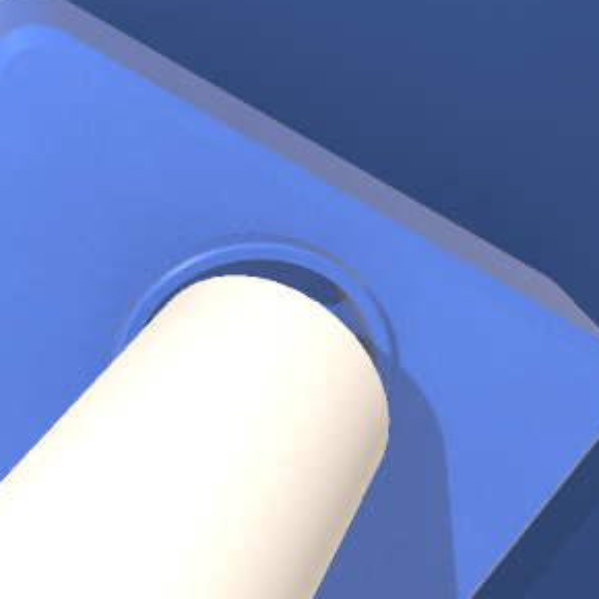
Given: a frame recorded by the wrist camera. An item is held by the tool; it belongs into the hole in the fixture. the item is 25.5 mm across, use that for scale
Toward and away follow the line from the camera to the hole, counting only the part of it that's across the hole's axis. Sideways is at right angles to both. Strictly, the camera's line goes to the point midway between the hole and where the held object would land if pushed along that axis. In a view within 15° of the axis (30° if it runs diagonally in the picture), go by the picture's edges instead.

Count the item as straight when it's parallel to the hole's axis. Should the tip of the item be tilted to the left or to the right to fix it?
The tip should be tilted to the left.
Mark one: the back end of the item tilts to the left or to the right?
left
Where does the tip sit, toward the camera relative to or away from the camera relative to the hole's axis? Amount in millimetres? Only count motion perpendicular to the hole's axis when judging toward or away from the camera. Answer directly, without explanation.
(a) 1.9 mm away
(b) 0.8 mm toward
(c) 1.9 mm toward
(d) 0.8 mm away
c
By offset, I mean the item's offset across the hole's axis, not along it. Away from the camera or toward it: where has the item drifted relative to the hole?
Toward it
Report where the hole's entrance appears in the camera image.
(254, 371)
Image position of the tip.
(262, 391)
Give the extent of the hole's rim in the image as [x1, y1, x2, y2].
[132, 260, 376, 478]
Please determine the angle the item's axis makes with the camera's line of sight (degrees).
37 degrees
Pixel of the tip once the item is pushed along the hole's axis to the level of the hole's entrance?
(248, 356)
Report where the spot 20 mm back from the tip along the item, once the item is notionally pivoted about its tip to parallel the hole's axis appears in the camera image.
(312, 519)
